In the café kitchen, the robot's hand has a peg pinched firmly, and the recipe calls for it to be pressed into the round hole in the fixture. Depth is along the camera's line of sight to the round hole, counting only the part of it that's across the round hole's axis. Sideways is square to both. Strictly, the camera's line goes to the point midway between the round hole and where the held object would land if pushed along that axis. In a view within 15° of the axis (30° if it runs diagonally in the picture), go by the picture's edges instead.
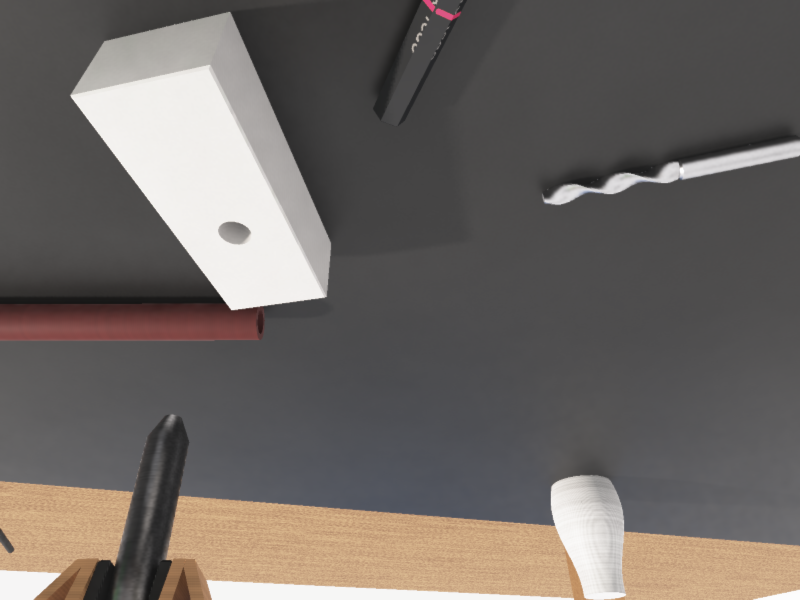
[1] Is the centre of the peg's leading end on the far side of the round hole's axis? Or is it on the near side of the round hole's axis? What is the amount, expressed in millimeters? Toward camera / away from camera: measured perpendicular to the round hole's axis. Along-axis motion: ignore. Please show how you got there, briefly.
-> Tip at (173, 418), round hole at (235, 233)
Gap along the axis ≈ 49.5 mm
Pushed straight in, it lands at (223, 222)
Its miss has a component of 7.2 px to the near side
Scale that way ≈ 2.88 px/mm
Offset = 7.2 / 2.88 = 2.5 mm
So: near side, 2.5 mm

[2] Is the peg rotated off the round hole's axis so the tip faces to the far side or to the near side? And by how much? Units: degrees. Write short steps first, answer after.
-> Tip at (173, 418)
20 mm back along its center line: (146, 536)
If it were straight, that would be at (142, 536)
The difference has a component of 0.5 px to the near side
At about 1.59 px/mm, that's 0.5 / 1.59 = 0.3 mm
Its rear end leans asin(0.3 / 20) = 1° that way, so its tip points to the far side
So: far side, 1°

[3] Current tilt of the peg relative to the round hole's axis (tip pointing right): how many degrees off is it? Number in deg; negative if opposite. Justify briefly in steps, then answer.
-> Tip at (173, 418)
20 mm back along its center line: (146, 536)
If it were straight, that would be at (142, 536)
The difference has a component of 4.4 px right
At about 6.82 px/mm, that's 4.4 / 6.82 = 0.6 mm
Its rear end leans asin(0.6 / 20) = 2° that way, so its tip points left
So: -2

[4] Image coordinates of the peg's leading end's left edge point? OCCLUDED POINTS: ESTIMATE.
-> (164, 417)

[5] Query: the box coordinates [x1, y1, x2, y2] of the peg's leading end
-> [164, 414, 181, 422]

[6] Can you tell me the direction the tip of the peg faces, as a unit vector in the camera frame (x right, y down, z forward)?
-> [-0.04, -0.79, 0.61]

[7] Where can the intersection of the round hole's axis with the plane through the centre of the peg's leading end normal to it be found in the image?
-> (189, 426)
